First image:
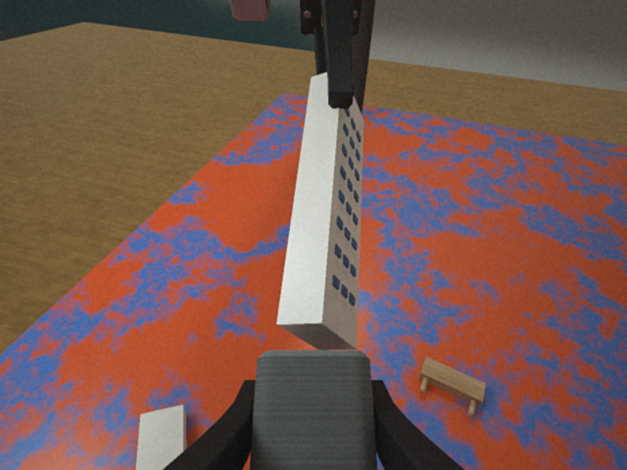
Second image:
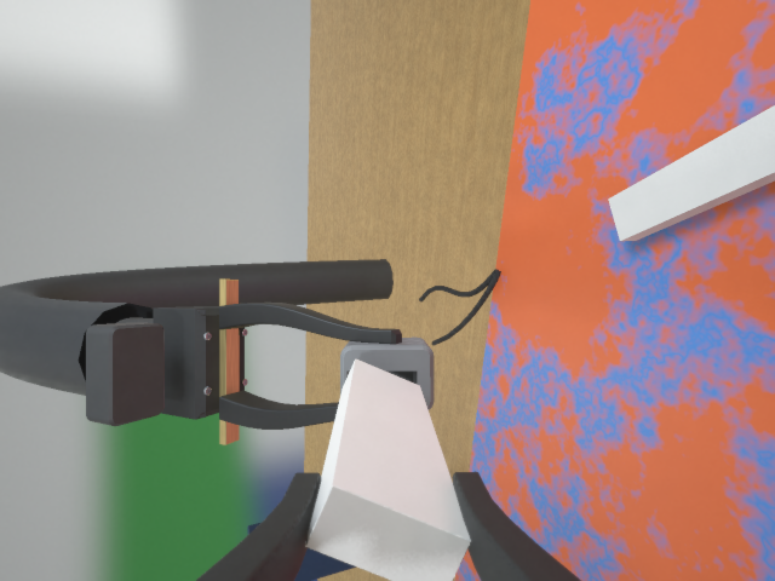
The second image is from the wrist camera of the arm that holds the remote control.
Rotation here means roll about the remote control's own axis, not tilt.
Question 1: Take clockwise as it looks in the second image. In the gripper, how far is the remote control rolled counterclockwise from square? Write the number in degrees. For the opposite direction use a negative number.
-24
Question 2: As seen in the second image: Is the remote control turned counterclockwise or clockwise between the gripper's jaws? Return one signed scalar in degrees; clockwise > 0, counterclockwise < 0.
24
